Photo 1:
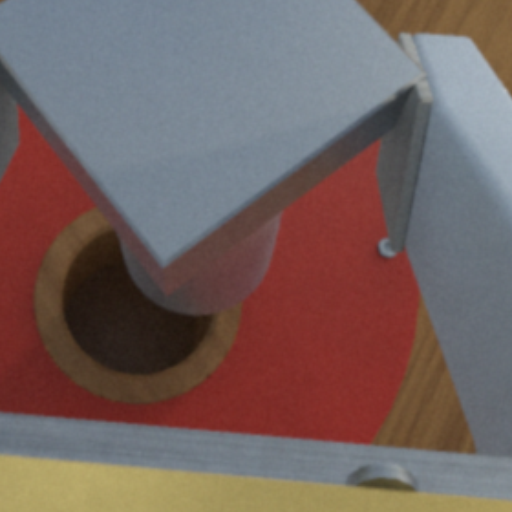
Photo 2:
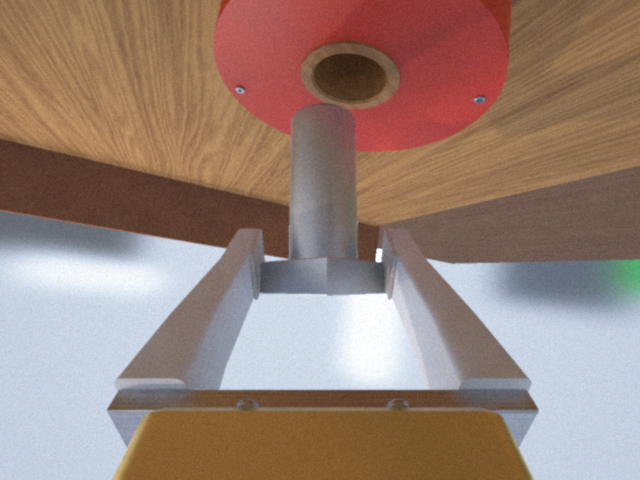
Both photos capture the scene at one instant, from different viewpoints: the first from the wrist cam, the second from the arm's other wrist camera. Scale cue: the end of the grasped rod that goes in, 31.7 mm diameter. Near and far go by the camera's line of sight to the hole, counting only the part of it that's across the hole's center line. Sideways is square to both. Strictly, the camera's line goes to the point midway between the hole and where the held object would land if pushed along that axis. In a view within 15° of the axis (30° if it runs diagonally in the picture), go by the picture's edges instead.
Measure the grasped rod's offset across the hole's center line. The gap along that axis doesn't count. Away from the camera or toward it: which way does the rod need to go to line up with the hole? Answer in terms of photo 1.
toward
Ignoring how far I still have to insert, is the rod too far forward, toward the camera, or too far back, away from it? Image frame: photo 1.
It's too far back.
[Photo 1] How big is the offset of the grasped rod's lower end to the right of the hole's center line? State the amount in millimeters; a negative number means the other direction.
+7.6
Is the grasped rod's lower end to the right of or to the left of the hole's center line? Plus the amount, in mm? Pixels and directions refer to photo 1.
7.6 mm right
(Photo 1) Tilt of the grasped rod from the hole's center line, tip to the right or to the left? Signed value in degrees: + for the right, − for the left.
+8
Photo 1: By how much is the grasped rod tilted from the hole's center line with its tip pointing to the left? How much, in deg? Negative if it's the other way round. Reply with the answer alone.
-8
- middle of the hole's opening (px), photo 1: [139, 296]
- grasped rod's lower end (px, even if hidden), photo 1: [197, 244]
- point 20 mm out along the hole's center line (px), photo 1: [146, 274]
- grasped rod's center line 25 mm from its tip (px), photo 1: [197, 204]
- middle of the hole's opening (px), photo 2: [349, 81]
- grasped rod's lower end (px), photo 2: [323, 118]
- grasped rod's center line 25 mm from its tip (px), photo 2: [323, 167]
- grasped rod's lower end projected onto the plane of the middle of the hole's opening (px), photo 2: [327, 90]
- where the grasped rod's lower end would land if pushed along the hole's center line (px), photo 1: [189, 263]
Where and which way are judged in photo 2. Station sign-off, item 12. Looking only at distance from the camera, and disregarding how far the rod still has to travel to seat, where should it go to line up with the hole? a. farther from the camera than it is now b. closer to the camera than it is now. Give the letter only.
b
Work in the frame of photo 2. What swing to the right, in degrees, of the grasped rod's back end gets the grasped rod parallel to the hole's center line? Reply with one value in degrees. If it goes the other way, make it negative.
-8
